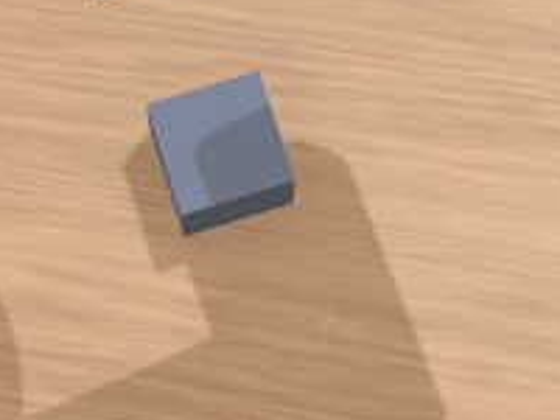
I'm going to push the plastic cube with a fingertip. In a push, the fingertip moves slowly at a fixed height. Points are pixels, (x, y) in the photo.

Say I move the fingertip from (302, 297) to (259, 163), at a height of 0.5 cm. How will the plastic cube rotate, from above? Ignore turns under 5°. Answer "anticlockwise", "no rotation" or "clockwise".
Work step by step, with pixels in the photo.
In the photo, it goes mostly up.
The center of mass is at (220, 154). Projected to the push's height, it's at (221, 161).
The push's line passes right of the center of mass.
Pushing up, right of the center of mass, turns it counterclockwise.
Answer: anticlockwise
